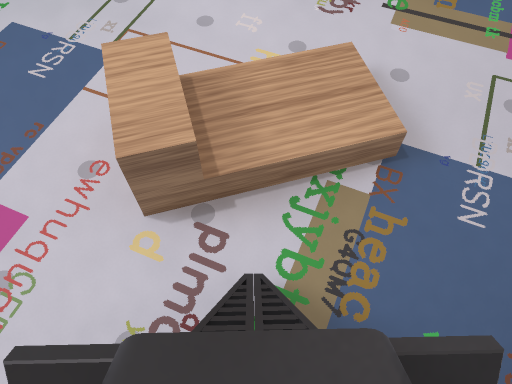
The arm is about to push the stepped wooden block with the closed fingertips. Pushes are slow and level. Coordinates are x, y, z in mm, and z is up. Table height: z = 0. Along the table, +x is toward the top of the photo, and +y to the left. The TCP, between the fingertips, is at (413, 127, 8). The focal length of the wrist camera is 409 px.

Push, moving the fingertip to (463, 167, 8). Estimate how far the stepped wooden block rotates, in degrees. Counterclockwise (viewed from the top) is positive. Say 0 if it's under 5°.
-20

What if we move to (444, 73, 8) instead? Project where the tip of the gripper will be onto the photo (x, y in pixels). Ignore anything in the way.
(393, 201)
